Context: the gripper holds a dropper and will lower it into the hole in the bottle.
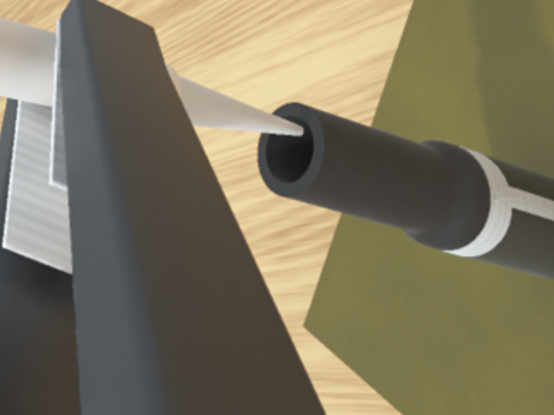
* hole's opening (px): (289, 148)
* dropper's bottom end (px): (299, 130)
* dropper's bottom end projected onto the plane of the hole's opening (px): (304, 132)
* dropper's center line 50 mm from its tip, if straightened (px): (117, 72)
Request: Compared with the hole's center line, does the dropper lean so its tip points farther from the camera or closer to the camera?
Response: farther
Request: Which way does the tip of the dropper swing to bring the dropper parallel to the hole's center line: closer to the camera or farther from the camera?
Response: closer
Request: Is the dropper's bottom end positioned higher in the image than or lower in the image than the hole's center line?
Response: higher
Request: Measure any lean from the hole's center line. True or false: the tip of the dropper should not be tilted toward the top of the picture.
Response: True
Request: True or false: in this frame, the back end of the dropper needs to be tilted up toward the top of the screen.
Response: True
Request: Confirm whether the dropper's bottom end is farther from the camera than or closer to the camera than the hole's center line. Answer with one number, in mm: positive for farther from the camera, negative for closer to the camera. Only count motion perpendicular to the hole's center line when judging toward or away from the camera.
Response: -3.7
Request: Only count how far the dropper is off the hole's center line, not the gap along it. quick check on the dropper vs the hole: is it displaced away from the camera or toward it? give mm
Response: toward the camera, 3.7 mm
